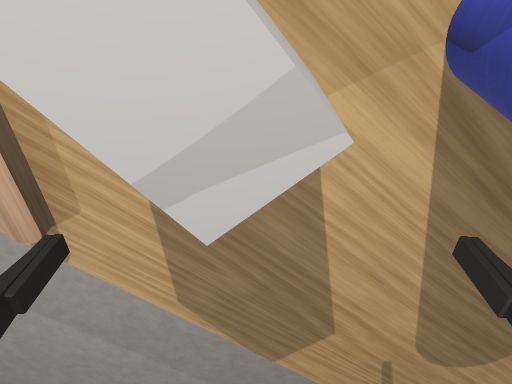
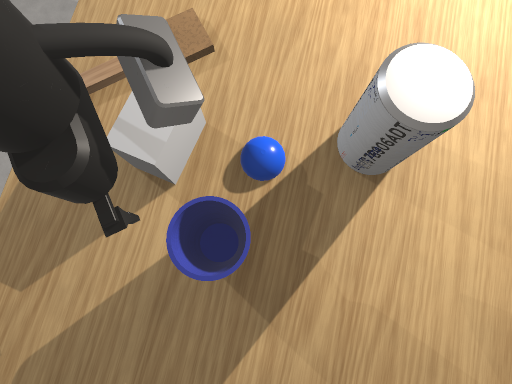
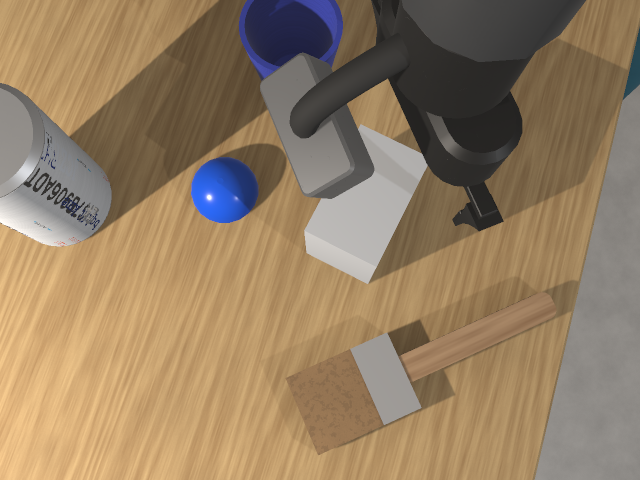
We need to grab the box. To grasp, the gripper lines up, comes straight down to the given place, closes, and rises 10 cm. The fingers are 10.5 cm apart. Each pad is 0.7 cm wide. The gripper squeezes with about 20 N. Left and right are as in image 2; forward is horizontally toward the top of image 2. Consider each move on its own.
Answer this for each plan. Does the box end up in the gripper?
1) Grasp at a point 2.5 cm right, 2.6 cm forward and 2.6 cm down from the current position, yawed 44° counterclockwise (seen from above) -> Yes
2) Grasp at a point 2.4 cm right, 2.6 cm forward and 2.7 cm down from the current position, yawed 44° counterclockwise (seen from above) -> Yes
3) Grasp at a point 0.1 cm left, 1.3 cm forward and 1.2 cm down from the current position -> No
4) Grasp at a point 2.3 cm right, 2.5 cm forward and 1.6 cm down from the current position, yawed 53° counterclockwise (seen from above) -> Yes
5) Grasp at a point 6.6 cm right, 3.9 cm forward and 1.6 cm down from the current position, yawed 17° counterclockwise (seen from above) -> No
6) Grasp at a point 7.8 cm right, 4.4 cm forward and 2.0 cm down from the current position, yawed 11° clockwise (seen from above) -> No
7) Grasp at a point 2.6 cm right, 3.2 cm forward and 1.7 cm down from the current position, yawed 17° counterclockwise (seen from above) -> Yes
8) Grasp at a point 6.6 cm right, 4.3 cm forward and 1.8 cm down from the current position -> No
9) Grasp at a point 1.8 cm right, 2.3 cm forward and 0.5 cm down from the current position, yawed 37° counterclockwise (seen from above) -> Yes
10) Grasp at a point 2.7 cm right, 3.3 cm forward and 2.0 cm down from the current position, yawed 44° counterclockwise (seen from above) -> Yes
